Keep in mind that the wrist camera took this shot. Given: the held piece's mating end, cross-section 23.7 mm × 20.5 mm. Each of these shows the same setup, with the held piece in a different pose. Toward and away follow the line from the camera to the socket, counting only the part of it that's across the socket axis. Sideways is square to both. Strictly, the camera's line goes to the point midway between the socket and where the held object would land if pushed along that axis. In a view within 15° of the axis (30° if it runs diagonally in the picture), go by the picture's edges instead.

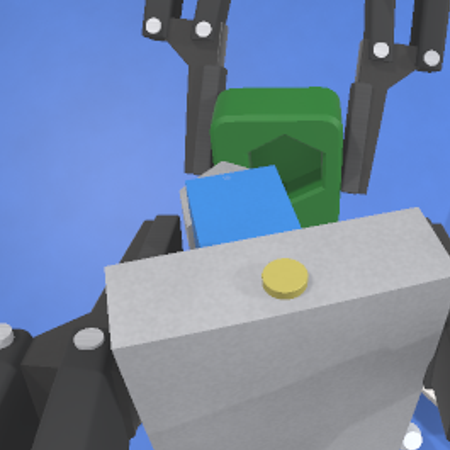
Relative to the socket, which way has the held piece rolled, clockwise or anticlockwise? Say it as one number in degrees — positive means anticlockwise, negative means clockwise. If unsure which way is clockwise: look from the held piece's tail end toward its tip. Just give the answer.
-1
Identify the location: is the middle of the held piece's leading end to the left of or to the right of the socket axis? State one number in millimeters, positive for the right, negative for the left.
-15
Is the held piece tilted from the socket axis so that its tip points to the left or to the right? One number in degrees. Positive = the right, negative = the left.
-16
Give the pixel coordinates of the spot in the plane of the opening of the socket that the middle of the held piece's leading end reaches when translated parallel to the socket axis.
(236, 123)

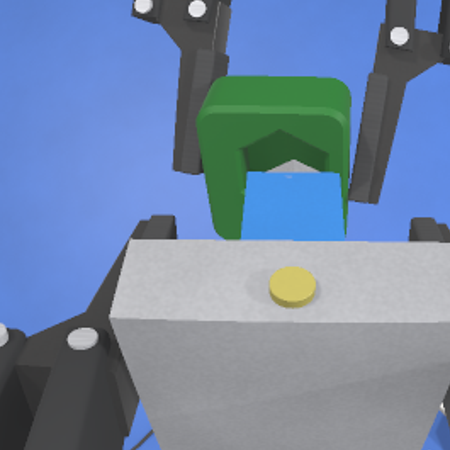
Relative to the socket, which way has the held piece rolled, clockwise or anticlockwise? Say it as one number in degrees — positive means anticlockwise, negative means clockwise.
-3
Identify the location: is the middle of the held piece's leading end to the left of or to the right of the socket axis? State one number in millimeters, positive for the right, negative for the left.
4
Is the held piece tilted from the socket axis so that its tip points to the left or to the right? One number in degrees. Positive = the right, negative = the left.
-6
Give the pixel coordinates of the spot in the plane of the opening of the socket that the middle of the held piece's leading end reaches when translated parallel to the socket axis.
(298, 166)

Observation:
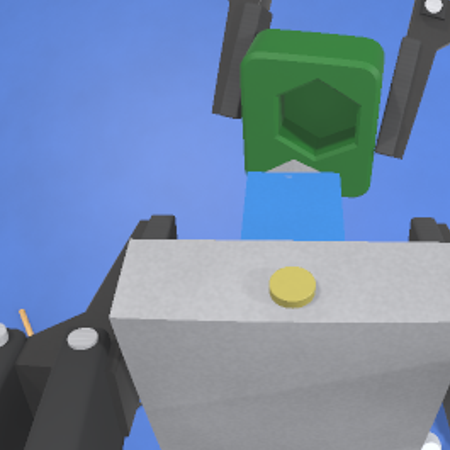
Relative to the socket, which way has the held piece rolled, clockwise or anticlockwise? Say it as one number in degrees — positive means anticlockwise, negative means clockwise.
0
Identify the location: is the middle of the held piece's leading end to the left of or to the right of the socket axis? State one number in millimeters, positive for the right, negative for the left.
0
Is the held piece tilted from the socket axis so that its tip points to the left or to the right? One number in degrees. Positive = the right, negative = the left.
-10
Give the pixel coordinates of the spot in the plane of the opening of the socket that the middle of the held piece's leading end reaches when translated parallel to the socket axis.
(313, 127)

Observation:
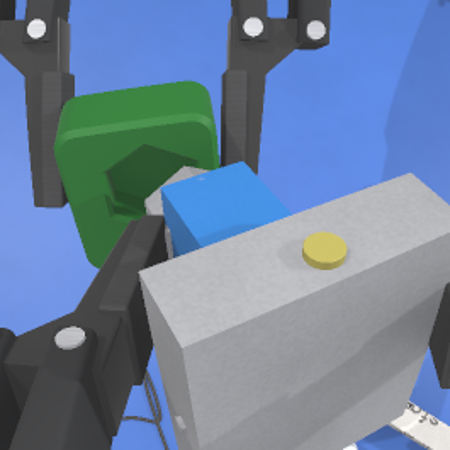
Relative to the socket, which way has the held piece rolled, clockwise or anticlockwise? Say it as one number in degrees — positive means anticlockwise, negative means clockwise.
-3
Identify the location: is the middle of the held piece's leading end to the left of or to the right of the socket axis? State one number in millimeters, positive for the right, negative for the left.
8
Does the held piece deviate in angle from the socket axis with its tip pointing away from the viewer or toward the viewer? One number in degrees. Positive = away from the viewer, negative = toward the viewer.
2
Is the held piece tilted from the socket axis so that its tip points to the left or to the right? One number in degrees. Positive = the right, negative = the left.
-20
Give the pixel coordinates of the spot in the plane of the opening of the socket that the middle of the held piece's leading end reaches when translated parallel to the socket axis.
(186, 191)

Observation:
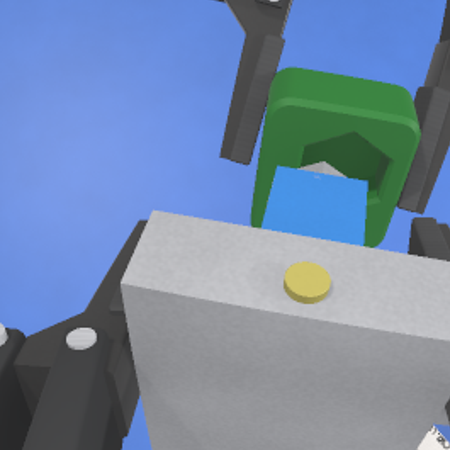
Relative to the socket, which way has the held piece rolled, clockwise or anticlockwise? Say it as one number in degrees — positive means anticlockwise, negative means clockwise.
3
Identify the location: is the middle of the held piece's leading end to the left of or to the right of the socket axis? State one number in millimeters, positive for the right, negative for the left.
-6
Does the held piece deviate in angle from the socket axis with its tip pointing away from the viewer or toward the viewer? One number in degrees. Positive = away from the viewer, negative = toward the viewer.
1
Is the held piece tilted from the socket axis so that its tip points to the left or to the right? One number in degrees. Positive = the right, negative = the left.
6
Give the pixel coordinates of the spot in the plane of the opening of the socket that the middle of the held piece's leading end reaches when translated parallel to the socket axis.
(317, 170)

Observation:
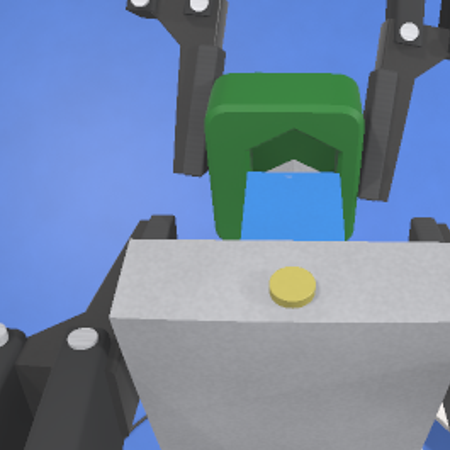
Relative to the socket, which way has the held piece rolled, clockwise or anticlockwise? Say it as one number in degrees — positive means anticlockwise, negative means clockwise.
0
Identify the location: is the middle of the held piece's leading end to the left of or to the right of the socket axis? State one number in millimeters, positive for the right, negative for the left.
0
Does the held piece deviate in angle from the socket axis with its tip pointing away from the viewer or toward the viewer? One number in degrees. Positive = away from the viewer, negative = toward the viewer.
0
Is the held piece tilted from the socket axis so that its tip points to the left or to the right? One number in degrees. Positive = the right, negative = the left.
0
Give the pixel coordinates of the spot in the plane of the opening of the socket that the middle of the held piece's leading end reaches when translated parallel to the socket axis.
(293, 173)

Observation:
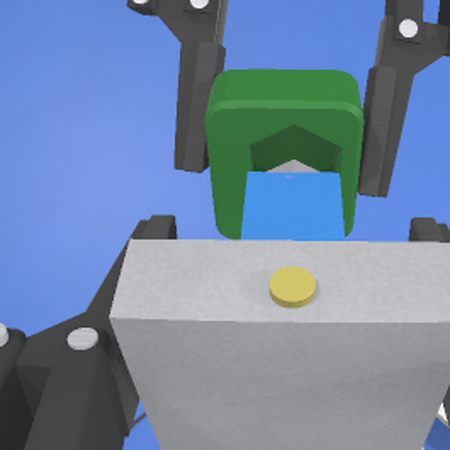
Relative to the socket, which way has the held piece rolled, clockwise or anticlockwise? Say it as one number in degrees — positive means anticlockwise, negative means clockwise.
0
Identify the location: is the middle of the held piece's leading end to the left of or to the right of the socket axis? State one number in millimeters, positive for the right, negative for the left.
0
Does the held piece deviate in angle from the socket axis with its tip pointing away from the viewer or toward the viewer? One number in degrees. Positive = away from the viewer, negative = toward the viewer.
0
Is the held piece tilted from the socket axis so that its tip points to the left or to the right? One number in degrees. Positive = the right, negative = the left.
0
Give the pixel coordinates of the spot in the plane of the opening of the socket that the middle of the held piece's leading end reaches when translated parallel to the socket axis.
(293, 169)

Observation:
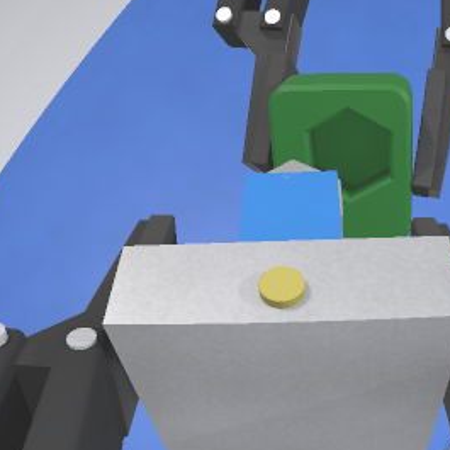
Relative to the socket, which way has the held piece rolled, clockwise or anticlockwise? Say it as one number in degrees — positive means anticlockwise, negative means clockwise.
-3
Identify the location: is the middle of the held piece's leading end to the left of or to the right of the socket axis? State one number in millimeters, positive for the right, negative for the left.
-8
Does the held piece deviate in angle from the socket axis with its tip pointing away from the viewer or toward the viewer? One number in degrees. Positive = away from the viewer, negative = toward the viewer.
-13
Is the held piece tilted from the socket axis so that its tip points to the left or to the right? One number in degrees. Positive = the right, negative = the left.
-16
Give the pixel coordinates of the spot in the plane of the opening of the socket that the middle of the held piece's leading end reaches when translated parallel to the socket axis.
(312, 165)
